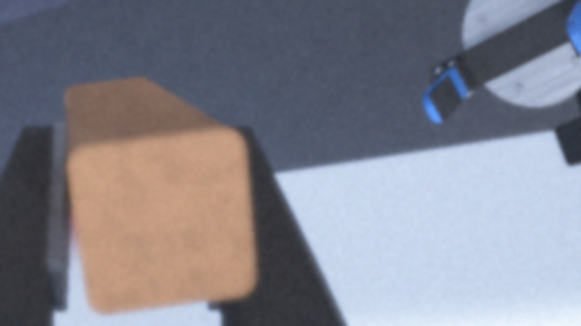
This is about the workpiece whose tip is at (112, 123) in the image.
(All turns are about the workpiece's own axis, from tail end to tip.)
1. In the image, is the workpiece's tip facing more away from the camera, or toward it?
Away

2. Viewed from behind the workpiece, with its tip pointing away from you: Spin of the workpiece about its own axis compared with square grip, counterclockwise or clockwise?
Counterclockwise
